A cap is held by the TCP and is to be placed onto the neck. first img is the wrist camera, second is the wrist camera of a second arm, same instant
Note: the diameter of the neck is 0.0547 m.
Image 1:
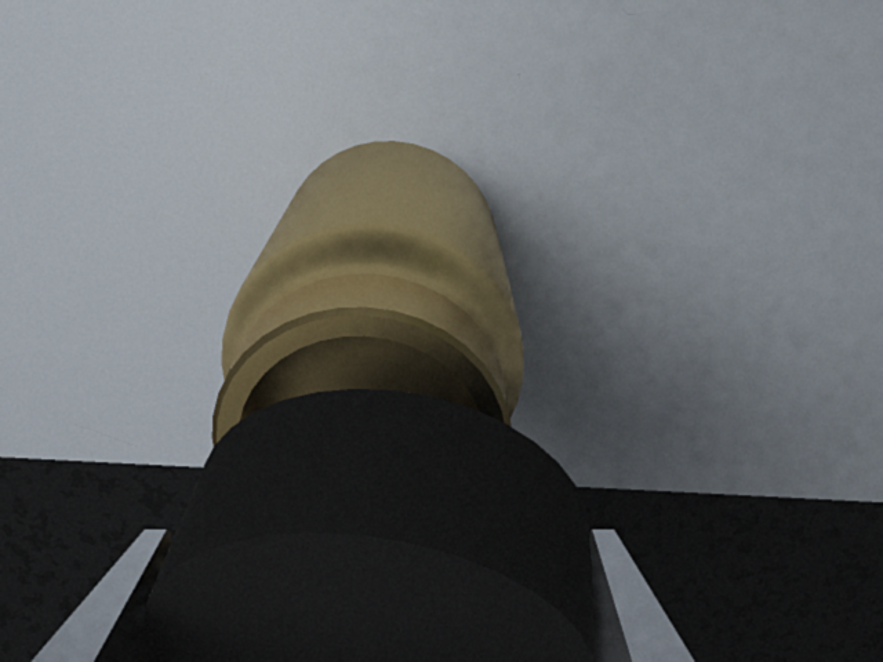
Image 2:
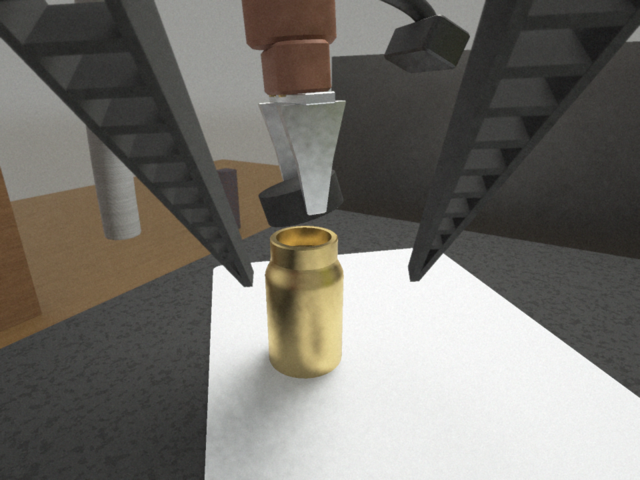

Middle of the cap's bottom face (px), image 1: (392, 526)
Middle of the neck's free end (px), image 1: (362, 448)
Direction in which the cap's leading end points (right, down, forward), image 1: [0.10, -0.65, 0.76]
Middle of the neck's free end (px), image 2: (303, 236)
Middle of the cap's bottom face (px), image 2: (305, 211)
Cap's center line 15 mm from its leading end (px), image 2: (299, 193)
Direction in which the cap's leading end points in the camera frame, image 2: [0.30, 0.90, 0.31]
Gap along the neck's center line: 23 mm
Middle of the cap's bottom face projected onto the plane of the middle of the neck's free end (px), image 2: (306, 239)
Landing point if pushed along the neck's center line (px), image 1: (398, 447)
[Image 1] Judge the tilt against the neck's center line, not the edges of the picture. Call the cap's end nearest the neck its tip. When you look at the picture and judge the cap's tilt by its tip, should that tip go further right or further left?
The tip should go further left.
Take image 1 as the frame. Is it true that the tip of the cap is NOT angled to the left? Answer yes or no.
yes
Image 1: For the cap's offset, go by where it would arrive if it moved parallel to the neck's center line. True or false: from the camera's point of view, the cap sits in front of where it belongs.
True
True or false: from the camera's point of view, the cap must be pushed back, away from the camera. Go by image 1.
True
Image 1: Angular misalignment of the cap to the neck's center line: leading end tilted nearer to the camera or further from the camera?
Nearer
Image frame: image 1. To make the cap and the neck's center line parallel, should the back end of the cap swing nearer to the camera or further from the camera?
Nearer
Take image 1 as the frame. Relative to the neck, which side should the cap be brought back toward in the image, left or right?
Left
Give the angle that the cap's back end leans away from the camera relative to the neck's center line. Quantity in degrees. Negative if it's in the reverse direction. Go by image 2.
+2
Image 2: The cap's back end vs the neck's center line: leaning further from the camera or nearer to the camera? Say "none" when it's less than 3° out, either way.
none
